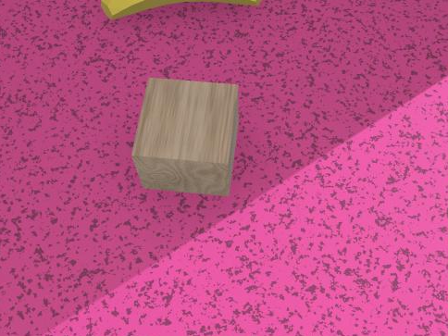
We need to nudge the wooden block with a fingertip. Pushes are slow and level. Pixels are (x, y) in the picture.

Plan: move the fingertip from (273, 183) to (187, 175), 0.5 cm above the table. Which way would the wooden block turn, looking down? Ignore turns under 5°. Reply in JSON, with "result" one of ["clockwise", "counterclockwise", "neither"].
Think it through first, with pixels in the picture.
In the picture, it goes mostly left.
The center of mass is at (189, 137). Projected to the push's height, it's at (191, 149).
The push's line passes below the center of mass.
Pushing left, below the center of mass, turns it clockwise.
Answer: {"result": "clockwise"}
